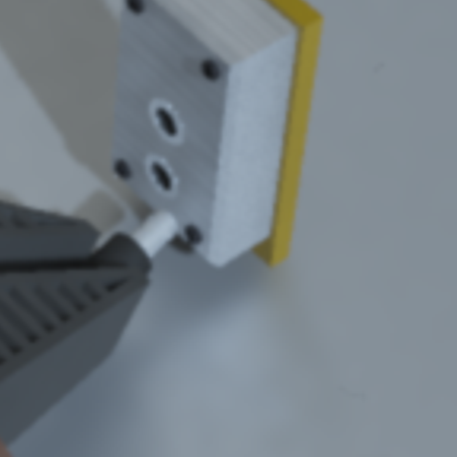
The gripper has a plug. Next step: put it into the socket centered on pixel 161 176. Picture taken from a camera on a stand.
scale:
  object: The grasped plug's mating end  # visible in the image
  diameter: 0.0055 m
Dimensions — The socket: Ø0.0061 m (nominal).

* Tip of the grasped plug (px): (168, 219)
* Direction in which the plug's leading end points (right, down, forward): [0.64, -0.59, 0.49]
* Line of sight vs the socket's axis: 62°
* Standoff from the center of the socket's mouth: 2.5 mm
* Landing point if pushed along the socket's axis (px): (178, 212)
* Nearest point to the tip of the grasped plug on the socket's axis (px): (151, 182)

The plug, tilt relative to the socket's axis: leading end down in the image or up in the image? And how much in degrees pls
10° up

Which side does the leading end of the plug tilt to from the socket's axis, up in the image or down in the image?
Up

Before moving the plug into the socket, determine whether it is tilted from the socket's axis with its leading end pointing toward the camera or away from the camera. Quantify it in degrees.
5° away
